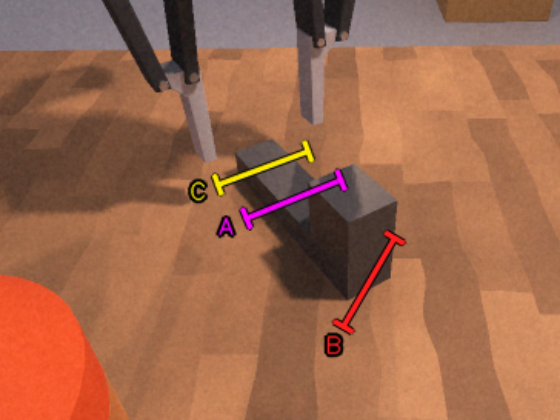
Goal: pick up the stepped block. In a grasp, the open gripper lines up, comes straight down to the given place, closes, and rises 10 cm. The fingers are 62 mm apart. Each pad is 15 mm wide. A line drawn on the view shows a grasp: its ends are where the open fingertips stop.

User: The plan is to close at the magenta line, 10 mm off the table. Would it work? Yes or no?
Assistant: Yes
